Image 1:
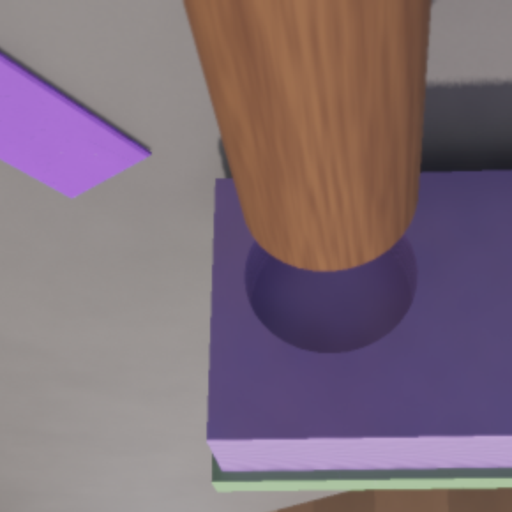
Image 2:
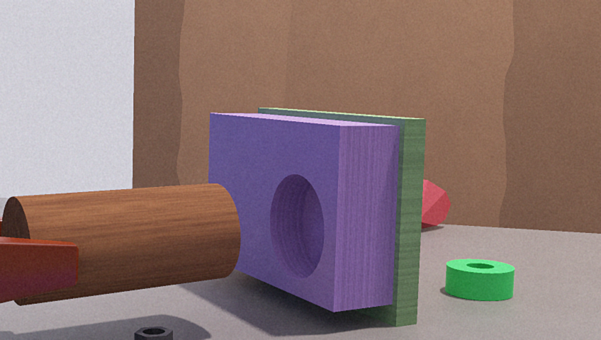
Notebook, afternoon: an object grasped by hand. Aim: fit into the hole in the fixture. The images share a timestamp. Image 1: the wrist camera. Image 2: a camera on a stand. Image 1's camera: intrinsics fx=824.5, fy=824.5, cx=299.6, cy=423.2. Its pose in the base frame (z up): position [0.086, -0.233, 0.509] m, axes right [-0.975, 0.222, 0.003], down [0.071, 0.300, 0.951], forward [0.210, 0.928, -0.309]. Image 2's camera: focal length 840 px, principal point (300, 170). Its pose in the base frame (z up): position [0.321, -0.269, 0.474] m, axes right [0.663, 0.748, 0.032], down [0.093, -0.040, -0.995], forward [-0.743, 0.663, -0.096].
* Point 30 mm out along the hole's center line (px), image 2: (214, 232)
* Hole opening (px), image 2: (295, 226)
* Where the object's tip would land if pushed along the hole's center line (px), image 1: (330, 275)
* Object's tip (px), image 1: (329, 192)
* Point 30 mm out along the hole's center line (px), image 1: (329, 187)
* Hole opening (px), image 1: (330, 273)
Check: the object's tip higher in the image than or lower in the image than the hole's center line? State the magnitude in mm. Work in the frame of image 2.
0 mm
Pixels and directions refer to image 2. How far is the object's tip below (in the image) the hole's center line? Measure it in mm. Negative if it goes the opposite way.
0
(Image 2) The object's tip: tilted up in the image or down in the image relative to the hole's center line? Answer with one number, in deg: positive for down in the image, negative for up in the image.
-1.7
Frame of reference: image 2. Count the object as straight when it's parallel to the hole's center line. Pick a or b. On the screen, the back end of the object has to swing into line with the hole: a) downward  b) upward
b
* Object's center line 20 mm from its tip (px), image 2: (158, 236)
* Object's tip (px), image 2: (216, 230)
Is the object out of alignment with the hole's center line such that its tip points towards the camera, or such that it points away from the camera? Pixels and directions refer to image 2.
Away
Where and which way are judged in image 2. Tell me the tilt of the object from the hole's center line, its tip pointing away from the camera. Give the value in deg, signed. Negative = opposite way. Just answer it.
+2.6
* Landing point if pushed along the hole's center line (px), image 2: (295, 225)
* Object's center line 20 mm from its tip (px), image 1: (320, 112)
